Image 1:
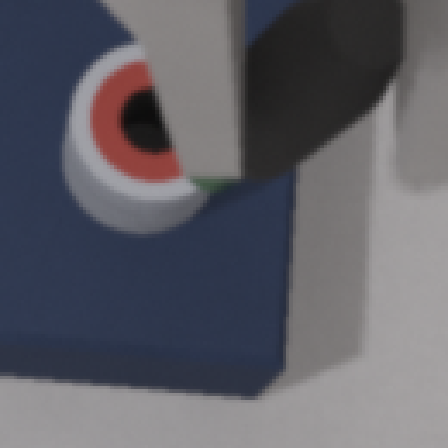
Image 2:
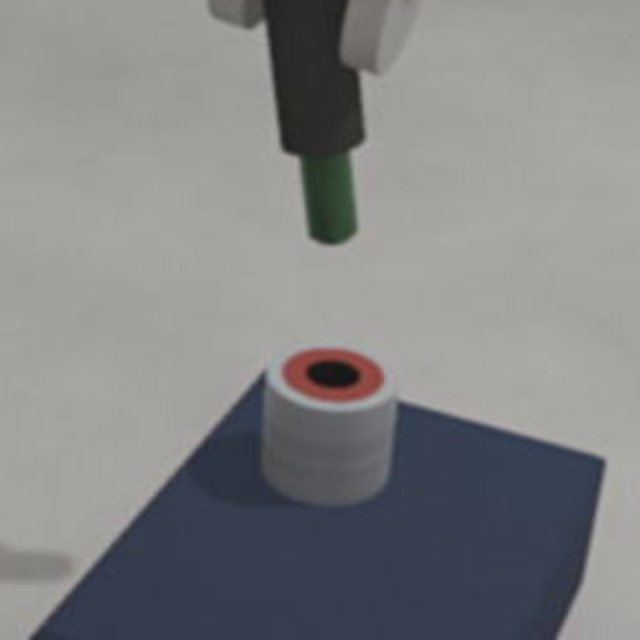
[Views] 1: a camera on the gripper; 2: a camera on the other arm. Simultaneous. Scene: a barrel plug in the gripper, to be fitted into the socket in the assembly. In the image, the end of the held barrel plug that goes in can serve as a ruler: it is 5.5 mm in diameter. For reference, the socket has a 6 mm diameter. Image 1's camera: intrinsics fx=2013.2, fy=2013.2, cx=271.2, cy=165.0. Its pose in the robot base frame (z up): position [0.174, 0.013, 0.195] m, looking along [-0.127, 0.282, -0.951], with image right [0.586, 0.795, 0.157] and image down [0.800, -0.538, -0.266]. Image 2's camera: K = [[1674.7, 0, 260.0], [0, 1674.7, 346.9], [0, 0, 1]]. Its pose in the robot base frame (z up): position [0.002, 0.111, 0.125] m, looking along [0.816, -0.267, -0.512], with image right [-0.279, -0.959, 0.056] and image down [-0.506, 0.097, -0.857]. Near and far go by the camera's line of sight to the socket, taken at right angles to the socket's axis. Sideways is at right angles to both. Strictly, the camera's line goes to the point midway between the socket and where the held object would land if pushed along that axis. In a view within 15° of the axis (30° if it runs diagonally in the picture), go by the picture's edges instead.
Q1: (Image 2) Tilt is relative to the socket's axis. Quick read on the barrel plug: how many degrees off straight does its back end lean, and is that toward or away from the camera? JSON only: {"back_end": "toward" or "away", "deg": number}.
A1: {"back_end": "away", "deg": 3}

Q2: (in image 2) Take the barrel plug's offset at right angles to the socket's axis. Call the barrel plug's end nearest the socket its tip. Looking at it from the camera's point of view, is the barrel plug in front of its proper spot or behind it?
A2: behind

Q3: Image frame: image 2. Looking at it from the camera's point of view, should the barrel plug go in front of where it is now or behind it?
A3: front

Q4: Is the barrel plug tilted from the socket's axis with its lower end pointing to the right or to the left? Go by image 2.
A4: right

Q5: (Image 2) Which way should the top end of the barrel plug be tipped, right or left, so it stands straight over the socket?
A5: It should be tipped right.

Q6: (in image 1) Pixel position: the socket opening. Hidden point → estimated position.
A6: (154,120)

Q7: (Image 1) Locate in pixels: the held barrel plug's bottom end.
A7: (208,161)

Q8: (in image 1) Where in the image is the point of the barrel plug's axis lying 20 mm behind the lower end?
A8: (297,86)

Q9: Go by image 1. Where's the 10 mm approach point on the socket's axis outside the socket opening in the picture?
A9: (166,84)

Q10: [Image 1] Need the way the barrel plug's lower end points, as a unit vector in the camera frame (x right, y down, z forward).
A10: [-0.34, 0.26, 0.91]

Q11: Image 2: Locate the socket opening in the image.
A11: (333,374)

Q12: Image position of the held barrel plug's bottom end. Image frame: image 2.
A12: (333,238)

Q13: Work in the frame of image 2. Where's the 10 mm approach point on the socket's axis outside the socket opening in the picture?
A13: (340,292)

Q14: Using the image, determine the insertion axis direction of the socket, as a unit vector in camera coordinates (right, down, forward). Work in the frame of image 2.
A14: [-0.06, 0.86, 0.51]

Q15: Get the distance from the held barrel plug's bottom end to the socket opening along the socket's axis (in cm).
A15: 1.23

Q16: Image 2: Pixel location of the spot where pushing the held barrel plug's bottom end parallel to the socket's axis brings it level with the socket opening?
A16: (325,338)

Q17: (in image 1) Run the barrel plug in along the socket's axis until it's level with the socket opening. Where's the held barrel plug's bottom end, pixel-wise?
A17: (190,200)

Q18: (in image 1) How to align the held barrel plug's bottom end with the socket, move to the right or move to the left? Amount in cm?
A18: 0.54 cm left

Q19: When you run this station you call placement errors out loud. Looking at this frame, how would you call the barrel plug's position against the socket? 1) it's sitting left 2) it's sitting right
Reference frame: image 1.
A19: 2
